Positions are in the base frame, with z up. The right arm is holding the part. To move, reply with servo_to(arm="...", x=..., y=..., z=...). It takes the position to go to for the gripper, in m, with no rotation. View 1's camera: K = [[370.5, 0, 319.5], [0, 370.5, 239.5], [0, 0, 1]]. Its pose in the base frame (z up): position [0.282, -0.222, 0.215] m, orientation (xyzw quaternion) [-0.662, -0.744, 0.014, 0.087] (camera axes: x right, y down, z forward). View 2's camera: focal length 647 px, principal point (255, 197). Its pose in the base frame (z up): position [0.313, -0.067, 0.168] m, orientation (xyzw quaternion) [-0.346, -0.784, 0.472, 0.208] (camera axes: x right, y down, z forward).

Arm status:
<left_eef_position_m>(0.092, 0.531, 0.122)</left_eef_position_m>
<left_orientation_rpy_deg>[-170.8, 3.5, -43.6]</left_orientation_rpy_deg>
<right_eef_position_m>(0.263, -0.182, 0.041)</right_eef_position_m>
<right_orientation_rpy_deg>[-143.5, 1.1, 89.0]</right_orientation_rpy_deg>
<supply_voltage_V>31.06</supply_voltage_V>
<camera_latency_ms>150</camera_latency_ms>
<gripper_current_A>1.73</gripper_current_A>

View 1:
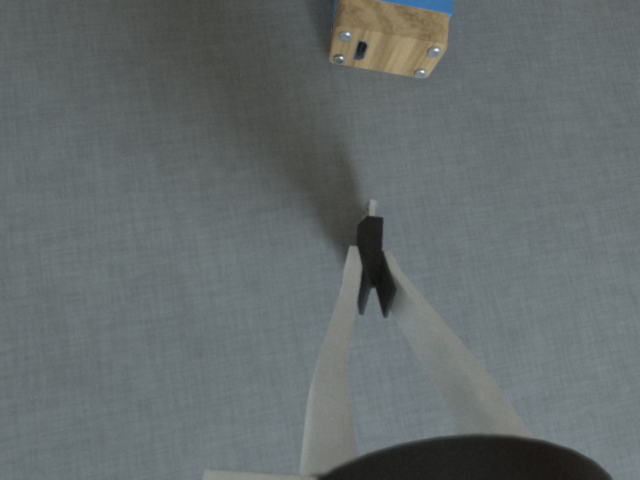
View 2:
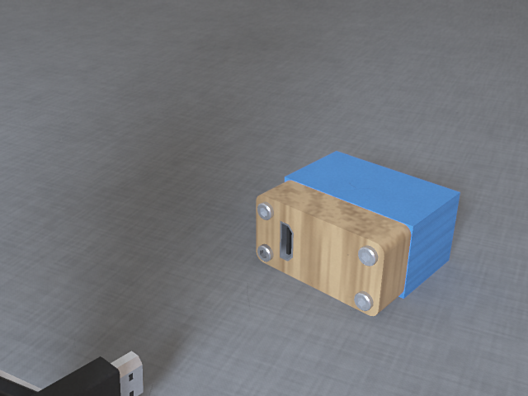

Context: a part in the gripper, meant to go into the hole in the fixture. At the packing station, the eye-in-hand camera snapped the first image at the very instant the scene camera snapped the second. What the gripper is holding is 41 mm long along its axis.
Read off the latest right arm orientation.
[-143.5, 1.1, 89.0]
